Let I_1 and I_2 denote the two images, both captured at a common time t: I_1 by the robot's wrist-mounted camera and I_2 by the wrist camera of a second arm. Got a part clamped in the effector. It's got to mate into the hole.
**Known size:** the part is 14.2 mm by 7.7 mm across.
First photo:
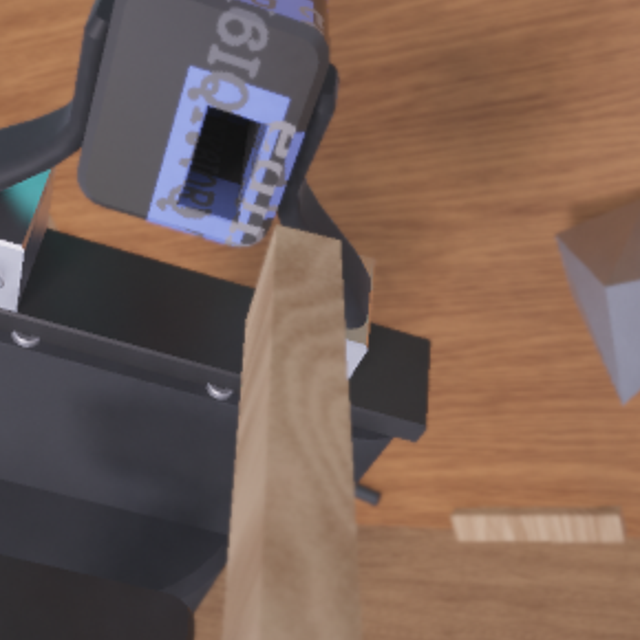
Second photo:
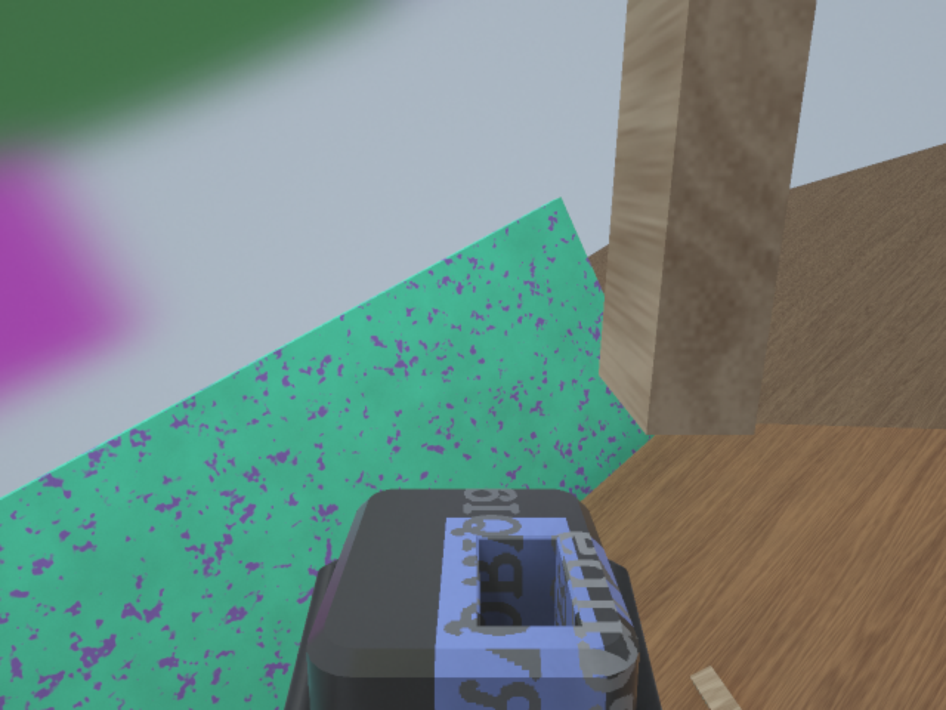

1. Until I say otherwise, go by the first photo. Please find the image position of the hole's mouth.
(222, 166)
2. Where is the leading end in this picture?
(291, 282)
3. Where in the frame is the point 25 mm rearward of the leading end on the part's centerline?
(289, 423)
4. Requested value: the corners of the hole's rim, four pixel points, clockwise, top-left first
(207, 106), (268, 125), (235, 222), (178, 205)
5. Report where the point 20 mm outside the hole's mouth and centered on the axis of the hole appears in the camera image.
(208, 242)
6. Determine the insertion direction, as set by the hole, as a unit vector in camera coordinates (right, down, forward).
[0.02, -0.59, 0.81]
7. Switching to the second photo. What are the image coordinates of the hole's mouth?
(522, 575)
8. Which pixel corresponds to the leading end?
(666, 401)
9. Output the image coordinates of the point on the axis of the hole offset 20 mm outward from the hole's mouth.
(526, 360)
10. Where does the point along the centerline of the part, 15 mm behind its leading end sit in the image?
(687, 209)
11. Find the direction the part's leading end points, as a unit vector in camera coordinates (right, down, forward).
[-0.02, 0.96, 0.26]
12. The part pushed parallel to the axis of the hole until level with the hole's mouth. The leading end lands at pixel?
(653, 597)
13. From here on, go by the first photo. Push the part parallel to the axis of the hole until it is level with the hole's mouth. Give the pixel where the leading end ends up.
(294, 213)
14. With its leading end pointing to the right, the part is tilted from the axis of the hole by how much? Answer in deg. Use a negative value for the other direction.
-1
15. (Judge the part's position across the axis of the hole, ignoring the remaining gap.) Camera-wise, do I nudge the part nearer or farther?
nearer
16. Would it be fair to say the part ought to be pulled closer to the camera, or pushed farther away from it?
pulled
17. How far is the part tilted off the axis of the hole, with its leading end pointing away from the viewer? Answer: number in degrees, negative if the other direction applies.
-3
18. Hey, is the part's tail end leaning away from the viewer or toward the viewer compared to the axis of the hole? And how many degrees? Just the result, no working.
3° away
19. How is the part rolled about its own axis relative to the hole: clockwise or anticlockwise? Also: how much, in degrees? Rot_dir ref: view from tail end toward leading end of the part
3° anticlockwise
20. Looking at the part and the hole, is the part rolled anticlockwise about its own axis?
Yes
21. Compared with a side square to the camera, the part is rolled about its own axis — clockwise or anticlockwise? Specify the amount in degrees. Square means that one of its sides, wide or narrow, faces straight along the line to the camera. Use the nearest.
15° clockwise
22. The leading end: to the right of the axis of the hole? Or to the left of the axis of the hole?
Right
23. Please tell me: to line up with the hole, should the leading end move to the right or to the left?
Left
